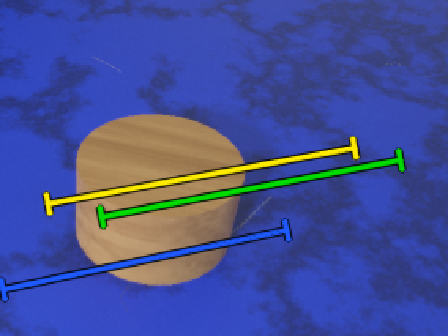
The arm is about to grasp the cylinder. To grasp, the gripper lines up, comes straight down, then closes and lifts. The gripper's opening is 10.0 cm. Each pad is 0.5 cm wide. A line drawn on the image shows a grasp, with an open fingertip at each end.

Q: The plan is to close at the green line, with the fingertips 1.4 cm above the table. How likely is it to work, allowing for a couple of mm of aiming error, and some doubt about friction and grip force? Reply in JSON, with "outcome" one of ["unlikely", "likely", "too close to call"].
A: {"outcome": "unlikely"}
